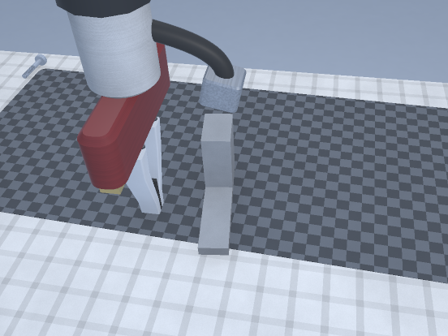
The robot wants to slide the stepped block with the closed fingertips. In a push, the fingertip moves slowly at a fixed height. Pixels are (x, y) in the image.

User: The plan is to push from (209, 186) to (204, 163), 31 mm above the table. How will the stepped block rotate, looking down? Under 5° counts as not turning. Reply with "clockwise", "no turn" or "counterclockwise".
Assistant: clockwise

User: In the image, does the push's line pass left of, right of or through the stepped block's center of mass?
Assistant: Left of it

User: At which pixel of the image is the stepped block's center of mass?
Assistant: (218, 167)

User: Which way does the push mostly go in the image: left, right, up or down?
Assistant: up
